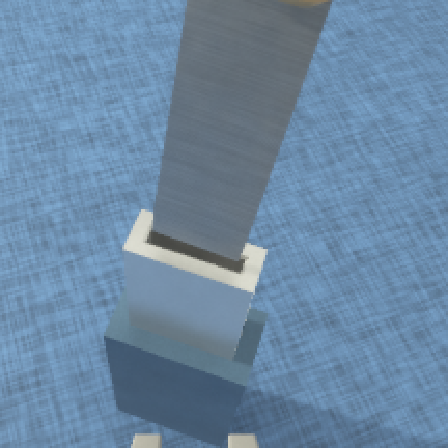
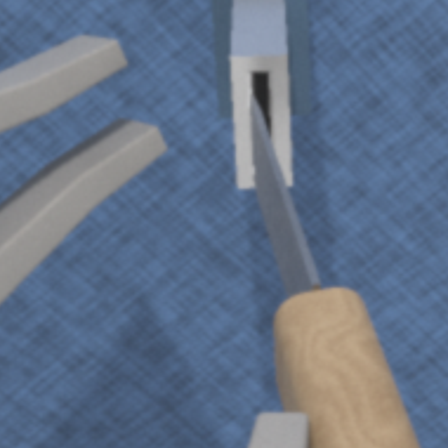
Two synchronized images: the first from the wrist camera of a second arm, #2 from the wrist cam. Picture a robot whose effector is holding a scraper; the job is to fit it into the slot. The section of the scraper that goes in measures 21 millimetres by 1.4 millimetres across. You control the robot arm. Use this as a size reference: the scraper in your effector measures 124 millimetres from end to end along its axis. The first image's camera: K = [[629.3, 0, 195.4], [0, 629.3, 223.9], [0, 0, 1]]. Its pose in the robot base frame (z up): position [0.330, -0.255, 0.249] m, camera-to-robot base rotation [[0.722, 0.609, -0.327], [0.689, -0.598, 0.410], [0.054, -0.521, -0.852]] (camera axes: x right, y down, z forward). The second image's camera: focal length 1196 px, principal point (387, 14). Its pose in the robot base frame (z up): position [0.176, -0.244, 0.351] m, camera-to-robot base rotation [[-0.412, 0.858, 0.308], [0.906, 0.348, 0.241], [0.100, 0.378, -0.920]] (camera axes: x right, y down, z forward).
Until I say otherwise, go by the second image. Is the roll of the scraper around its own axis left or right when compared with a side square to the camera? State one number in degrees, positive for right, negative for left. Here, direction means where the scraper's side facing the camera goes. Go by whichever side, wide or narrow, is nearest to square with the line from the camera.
13

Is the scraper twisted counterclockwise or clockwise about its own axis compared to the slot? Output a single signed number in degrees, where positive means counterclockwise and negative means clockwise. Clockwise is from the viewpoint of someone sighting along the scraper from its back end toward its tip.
0

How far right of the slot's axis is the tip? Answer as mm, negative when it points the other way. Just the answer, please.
-2

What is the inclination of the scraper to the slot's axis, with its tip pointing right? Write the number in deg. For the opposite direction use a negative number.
-9

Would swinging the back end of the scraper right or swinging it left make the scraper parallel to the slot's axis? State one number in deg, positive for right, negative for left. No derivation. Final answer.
-9

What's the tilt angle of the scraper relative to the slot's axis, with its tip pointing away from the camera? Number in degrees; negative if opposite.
-3

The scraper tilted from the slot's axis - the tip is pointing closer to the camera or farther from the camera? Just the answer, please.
Closer

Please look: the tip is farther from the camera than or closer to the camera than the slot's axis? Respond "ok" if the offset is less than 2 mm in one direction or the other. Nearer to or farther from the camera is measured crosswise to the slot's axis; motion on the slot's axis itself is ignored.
ok
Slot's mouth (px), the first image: (195, 249)
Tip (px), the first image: (195, 244)
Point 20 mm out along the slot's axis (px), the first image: (200, 201)
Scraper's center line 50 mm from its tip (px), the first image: (243, 57)
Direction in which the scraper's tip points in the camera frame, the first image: [-0.15, 0.63, 0.76]
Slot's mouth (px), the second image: (262, 123)
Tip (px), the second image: (253, 136)
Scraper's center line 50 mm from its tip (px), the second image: (300, 282)
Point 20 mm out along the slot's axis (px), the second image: (262, 169)
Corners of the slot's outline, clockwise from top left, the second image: (250, 73), (268, 73), (272, 170), (255, 171)
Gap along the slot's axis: 5 mm
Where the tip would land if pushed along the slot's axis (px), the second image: (253, 124)
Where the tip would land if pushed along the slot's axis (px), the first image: (194, 256)

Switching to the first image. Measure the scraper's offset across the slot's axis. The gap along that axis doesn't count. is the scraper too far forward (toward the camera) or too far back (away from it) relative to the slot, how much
too far forward, 2 mm
